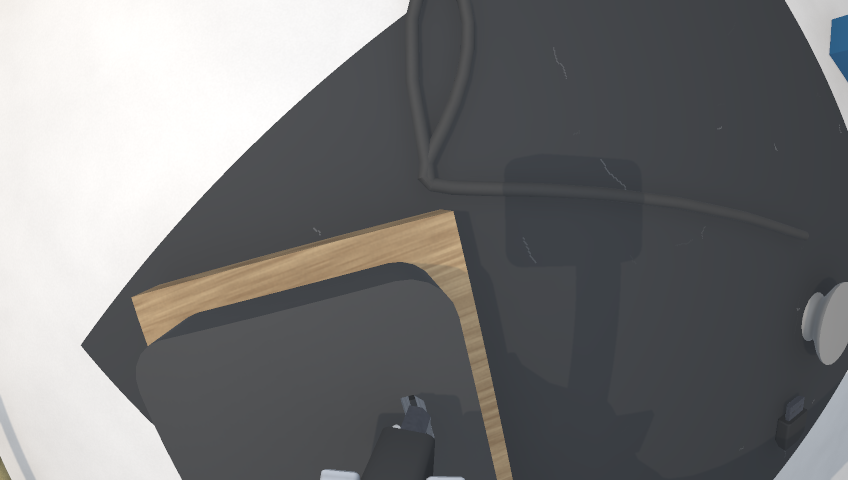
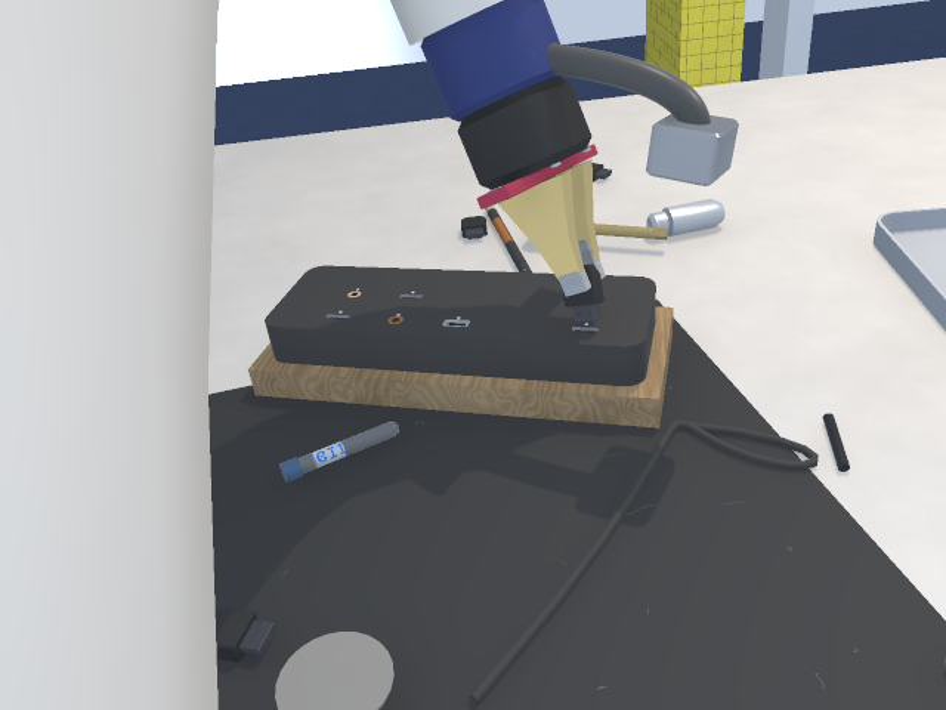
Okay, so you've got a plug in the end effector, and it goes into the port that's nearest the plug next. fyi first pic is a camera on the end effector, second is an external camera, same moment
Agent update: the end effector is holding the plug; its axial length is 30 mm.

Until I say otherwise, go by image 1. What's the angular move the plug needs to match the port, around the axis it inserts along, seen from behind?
16.0 degrees counterclockwise

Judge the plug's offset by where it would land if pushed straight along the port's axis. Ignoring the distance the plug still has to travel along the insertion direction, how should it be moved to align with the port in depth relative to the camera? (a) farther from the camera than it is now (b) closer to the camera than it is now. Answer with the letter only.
a

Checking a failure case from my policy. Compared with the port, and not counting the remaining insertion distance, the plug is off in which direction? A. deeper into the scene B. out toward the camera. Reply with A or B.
B

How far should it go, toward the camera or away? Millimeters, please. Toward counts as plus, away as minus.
-1 mm

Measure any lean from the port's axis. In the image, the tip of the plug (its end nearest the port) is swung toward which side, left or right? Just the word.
right

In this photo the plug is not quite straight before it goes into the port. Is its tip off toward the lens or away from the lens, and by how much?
Toward the lens, 12.0°
